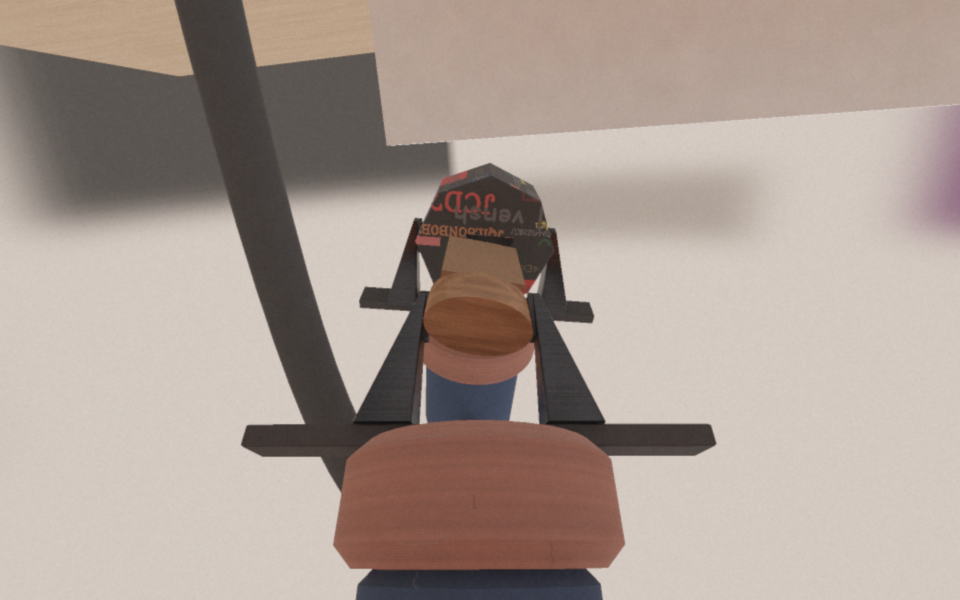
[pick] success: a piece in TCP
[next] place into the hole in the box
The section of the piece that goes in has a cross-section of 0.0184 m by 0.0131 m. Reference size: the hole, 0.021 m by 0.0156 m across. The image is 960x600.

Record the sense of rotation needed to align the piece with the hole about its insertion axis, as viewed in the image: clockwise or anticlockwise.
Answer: anticlockwise

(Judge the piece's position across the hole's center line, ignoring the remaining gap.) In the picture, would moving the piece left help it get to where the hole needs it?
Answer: No

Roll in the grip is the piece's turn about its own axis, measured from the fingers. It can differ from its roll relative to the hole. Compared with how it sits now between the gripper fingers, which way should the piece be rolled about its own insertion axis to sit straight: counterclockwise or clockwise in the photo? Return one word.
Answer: counterclockwise

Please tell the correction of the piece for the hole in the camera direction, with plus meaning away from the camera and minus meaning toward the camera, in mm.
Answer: +2 mm

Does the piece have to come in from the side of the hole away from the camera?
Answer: No
